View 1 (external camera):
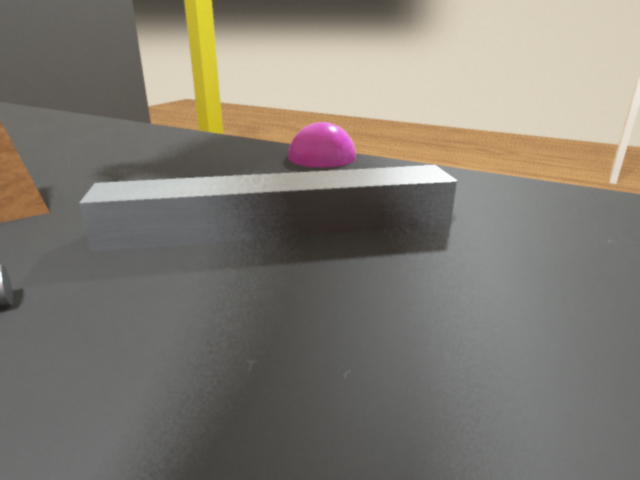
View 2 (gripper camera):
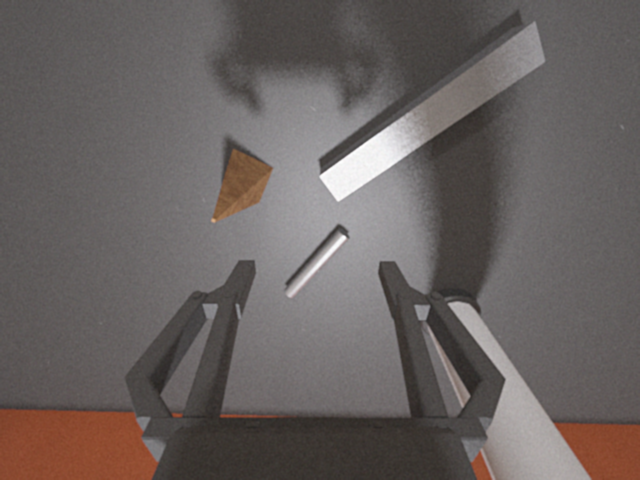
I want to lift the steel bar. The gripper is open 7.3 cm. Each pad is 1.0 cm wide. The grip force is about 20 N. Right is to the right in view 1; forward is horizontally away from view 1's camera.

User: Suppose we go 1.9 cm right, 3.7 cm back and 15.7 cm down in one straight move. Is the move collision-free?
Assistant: Yes.
